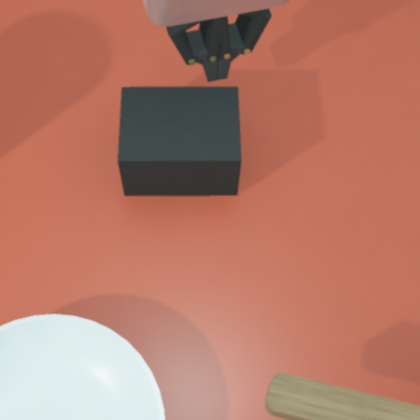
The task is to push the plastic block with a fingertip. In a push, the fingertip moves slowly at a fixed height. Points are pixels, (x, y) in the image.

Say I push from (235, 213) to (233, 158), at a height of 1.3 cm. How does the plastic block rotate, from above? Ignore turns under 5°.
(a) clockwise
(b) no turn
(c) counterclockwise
c
